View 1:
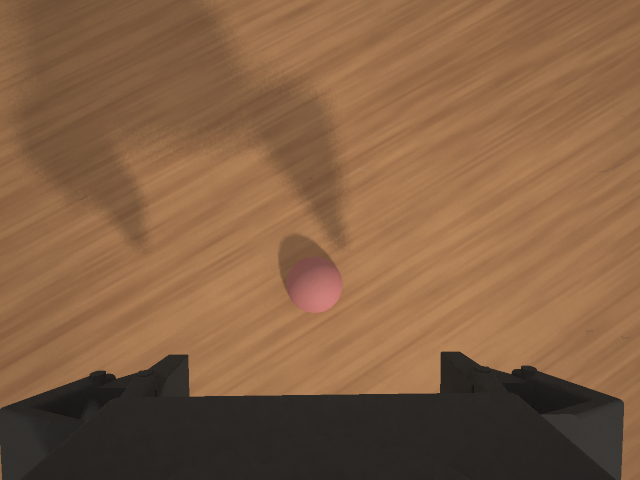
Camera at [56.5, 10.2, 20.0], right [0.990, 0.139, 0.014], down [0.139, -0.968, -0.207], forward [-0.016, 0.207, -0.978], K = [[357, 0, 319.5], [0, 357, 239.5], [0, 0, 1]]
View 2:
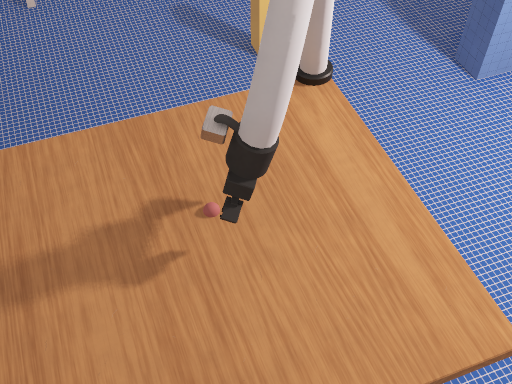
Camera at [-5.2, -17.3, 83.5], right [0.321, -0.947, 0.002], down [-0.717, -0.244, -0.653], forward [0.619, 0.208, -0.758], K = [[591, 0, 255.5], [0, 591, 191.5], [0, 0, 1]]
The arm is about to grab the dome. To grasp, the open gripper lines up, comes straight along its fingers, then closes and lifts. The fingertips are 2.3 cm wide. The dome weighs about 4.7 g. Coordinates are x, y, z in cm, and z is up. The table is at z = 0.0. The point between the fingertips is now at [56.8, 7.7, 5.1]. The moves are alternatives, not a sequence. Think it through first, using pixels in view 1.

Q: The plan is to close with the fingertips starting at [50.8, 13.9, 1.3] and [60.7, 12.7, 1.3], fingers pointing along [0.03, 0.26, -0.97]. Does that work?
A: Open fingertips: [220, 230] and [401, 278]
Their height above the table: 1.3 cm
Way in: clear.
The fingers overlap it by 0.6 cm from their tips.
They meet a corner or a slope.
That's too steep for friction to hold.
Answer: No.

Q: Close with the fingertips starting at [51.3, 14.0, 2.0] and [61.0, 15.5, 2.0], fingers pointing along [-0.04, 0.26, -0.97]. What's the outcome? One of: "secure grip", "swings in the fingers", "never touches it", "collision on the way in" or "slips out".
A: Open fingertips: [225, 227] and [416, 226]
Their height above the table: 2.0 cm
Way in: clear.
Between the pads: nothing. They close 1.1 cm to the side of it.
Answer: never touches it
